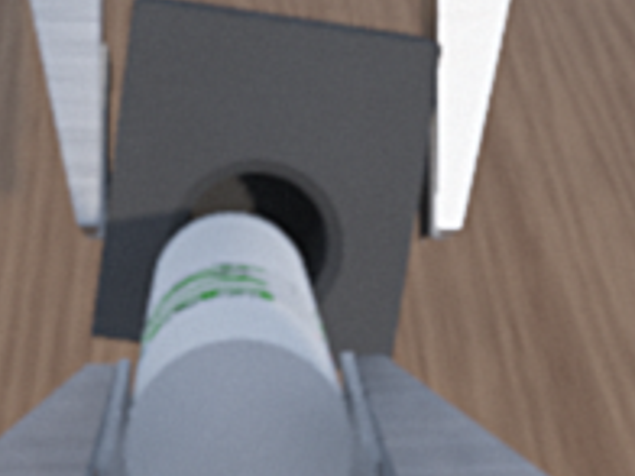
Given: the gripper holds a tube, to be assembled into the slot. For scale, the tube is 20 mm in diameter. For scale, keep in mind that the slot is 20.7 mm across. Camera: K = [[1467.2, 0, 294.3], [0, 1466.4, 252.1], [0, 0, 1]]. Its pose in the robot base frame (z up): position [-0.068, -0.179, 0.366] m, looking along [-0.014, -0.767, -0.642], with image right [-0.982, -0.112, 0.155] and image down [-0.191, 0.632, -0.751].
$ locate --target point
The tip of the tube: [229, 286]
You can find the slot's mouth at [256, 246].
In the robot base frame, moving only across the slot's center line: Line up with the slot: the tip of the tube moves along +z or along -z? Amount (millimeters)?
+z, 4 mm
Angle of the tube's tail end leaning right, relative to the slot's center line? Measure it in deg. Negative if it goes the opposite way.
1
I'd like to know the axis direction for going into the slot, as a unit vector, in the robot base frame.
[0.07, -0.87, -0.49]
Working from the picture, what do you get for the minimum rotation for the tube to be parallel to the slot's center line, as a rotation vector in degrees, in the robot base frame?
[-1, 0, 0]
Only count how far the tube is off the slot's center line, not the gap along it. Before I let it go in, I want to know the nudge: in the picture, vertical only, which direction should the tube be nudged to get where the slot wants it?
Up
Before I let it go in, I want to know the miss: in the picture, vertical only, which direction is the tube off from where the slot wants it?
Down
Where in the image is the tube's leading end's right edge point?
[296, 285]
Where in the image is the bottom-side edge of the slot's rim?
[256, 318]
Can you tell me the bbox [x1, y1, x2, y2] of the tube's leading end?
[163, 220, 296, 351]
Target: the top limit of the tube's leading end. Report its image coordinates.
[229, 220]
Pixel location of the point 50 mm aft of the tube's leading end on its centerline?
[235, 386]
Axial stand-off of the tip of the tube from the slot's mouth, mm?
Can't tell exactly from nearly end-on: about 5 to 27 mm. A look from the side would settle it.
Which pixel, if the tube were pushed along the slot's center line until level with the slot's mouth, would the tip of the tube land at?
[229, 273]
